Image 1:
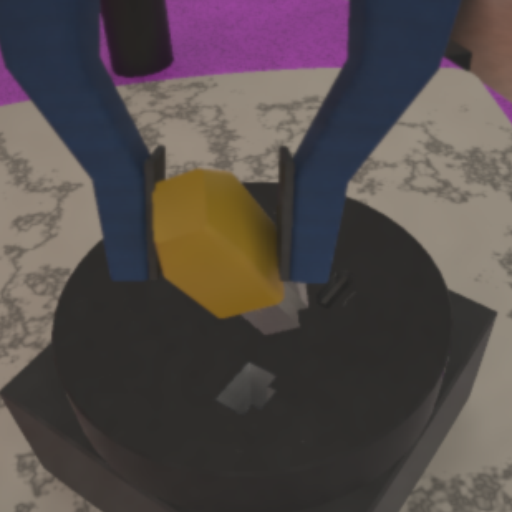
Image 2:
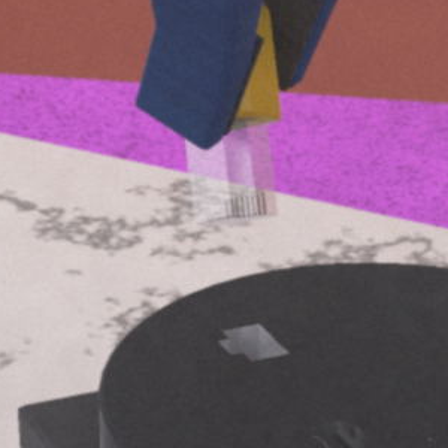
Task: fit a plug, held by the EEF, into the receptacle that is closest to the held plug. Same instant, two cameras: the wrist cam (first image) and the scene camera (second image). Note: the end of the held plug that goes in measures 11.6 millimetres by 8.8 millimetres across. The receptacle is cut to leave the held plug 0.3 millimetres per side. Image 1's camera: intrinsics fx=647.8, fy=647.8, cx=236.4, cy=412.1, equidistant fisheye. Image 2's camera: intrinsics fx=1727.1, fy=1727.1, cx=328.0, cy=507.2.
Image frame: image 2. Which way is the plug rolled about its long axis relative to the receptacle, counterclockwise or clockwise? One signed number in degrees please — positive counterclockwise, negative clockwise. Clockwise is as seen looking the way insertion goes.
36

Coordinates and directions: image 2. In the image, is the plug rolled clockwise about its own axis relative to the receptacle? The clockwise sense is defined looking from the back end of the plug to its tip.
no
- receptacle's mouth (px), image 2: (255, 342)
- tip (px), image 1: (279, 302)

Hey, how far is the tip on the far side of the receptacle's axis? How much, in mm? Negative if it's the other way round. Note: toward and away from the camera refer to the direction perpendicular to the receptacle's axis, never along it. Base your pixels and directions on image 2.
-6.9
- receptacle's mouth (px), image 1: (245, 387)
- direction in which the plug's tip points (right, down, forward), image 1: [0.41, 0.20, 0.89]
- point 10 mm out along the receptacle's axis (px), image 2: (256, 289)

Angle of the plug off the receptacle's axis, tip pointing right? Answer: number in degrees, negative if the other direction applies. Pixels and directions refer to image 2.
8
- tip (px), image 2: (236, 220)
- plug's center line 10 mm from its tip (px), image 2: (229, 157)
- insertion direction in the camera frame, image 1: [0.07, 0.58, 0.81]

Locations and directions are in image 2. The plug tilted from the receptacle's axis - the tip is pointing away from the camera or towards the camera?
towards

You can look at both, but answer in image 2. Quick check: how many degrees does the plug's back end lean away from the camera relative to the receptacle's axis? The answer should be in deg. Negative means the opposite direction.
28
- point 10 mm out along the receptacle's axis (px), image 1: (242, 357)
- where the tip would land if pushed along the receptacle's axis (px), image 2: (234, 360)
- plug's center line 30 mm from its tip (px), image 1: (205, 230)
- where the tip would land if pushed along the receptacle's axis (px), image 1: (281, 385)
